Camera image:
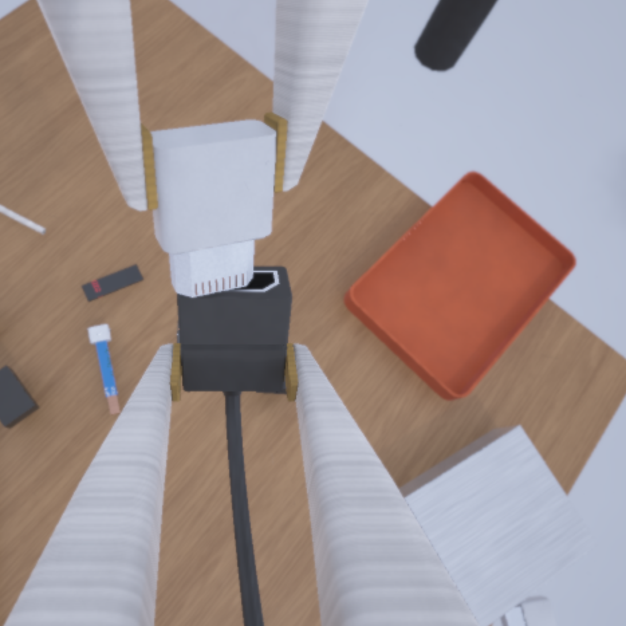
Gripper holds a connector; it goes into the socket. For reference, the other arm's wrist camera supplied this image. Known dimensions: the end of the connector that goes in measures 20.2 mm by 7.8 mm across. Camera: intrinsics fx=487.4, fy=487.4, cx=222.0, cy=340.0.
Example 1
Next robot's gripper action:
Tilt the connector's tail end 2 deg further from the camera, pivoting on its leading end. Roll it 20 deg clockwise, as seen from its tail end. Shift the connector 5 mm to the right and 2 mm further from the camera. Then guide it straight in.
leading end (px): [214, 284]
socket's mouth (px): [234, 280]
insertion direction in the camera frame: [0.00, 0.80, 0.60]
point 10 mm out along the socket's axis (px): [234, 245]
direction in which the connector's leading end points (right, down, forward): [0.01, 0.77, 0.64]
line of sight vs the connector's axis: 57 deg
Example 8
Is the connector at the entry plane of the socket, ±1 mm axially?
yes
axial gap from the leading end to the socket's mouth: 0 mm
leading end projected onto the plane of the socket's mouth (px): [214, 285]
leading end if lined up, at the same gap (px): [234, 279]
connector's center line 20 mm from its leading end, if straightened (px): [213, 207]
